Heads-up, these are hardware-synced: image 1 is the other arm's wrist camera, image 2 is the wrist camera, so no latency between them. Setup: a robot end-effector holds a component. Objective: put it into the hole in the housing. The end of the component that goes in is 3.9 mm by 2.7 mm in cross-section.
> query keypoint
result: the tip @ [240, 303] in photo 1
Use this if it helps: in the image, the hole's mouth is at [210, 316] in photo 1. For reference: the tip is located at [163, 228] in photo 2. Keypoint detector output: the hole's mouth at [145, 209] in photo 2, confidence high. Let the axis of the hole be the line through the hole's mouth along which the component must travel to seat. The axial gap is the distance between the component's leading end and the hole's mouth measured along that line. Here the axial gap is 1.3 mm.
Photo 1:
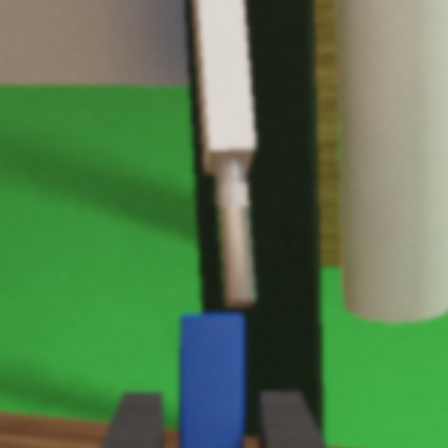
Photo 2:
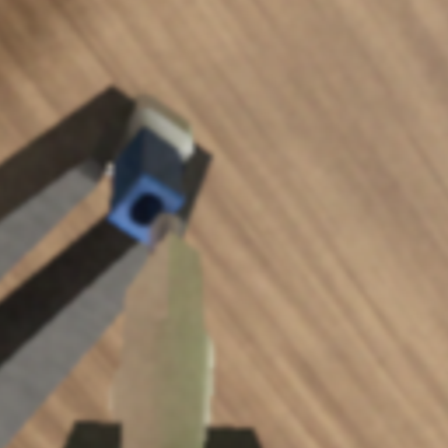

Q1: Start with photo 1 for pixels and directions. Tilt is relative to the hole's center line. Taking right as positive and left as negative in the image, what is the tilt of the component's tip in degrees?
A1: 4.0°
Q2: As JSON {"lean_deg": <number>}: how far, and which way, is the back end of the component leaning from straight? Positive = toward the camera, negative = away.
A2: {"lean_deg": -4.0}
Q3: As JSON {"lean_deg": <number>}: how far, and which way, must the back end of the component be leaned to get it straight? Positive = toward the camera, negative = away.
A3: {"lean_deg": 4.0}
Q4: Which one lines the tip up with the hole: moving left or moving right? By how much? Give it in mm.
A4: left, 2.8 mm
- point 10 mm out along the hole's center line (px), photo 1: [210, 213]
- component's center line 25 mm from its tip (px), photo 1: [221, 55]
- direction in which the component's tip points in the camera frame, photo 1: [0.07, 0.98, -0.18]
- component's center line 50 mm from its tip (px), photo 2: [161, 420]
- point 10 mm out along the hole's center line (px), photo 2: [145, 247]
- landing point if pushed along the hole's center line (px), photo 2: [163, 223]
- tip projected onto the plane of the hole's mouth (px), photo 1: [240, 316]
